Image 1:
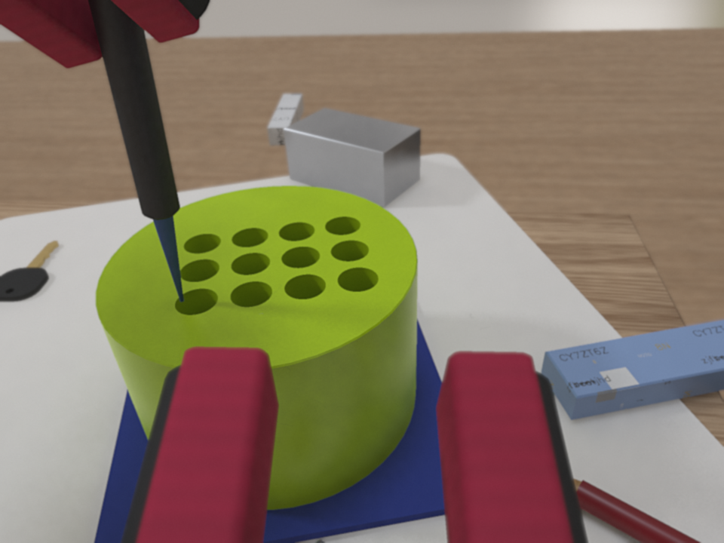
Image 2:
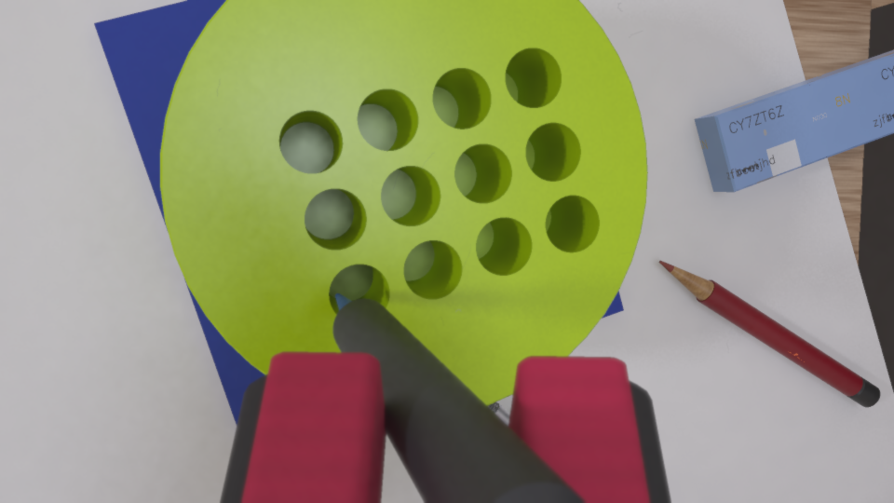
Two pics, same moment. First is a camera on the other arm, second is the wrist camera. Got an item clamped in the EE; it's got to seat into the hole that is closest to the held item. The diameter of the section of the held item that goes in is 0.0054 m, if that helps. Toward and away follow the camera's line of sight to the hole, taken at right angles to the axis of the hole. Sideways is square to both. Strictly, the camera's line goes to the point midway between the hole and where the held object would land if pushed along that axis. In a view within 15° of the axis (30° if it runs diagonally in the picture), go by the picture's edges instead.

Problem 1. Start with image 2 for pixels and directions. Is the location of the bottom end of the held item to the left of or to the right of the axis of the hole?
left
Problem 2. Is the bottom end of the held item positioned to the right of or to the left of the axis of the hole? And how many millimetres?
left, 4.3 mm
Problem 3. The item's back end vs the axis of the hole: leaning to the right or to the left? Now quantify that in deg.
right, 3 degrees
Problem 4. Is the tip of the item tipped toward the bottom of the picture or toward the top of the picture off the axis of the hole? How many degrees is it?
up, 1 degree
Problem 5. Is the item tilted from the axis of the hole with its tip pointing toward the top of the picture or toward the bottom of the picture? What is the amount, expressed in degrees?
up, 1 degree
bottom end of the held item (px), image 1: (181, 300)
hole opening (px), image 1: (196, 301)
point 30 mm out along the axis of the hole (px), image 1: (171, 209)
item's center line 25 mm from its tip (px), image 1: (165, 226)
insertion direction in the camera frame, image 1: [0.05, 0.81, 0.58]
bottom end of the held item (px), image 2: (338, 295)
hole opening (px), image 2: (359, 294)
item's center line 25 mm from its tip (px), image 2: (357, 321)
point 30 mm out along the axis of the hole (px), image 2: (377, 322)
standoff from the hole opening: 0.2 mm
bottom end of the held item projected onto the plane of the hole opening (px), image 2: (338, 295)
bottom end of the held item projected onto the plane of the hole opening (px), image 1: (182, 301)
